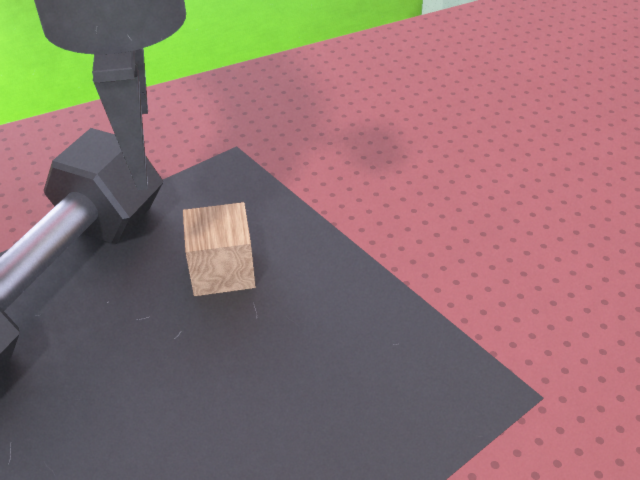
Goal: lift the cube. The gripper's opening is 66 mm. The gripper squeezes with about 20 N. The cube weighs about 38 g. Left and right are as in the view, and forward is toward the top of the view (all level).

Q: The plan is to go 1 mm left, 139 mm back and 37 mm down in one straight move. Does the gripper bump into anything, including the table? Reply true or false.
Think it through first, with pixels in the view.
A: Path of the gripper's tip: (143, 146) to (100, 395)
Height above the table: 106 mm to 69 mm
Nothing is in the way.
Answer: false
